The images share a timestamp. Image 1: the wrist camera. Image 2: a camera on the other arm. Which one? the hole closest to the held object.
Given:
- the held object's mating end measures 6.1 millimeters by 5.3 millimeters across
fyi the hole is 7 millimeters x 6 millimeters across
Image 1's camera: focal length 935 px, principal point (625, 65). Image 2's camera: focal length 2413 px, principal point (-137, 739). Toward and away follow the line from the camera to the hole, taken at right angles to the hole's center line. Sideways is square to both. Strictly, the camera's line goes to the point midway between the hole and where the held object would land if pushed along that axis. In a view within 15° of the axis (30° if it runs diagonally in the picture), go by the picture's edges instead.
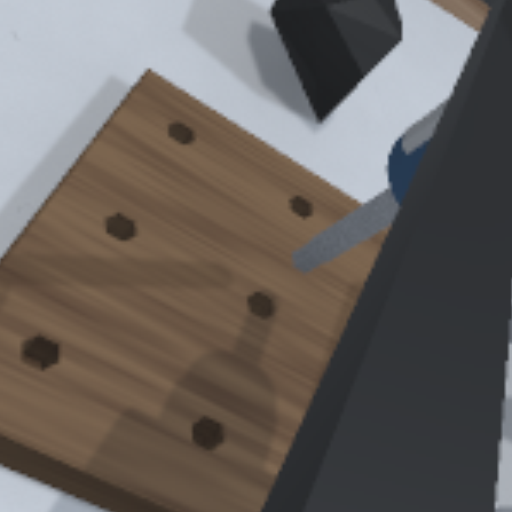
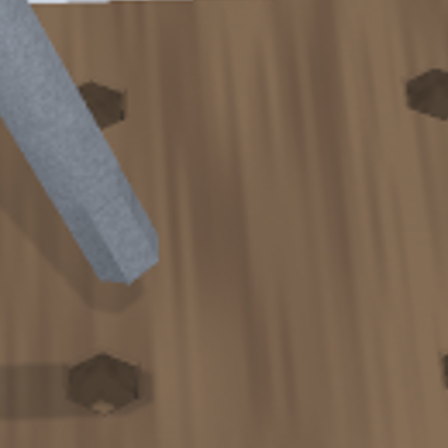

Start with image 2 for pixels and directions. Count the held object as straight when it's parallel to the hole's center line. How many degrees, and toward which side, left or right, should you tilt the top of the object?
23 degrees, right
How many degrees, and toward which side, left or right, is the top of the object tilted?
23 degrees, left
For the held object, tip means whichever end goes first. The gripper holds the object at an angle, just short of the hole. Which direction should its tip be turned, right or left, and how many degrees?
Left, 23 degrees
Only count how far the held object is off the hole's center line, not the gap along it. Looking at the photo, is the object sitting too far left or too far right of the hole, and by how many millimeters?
Too far right, 2.0 mm
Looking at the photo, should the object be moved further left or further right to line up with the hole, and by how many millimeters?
Further left, 2.0 mm
